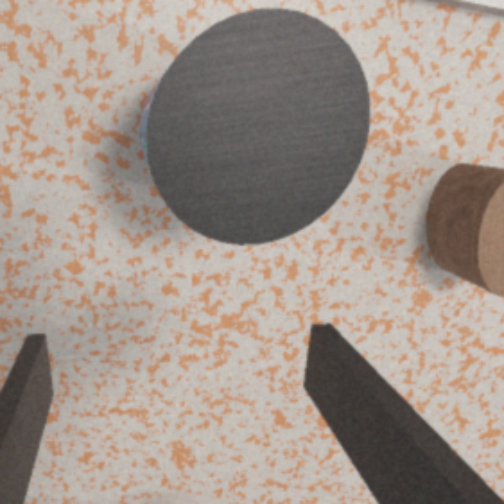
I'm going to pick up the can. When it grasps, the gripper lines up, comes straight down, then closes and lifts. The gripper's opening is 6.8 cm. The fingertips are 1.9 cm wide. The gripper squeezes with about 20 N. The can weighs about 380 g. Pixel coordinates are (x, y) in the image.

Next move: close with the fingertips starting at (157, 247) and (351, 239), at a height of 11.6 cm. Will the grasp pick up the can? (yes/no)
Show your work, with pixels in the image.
Way in: clear.
Between the pads: nothing. They close 0.6 cm short of it.
Answer: no
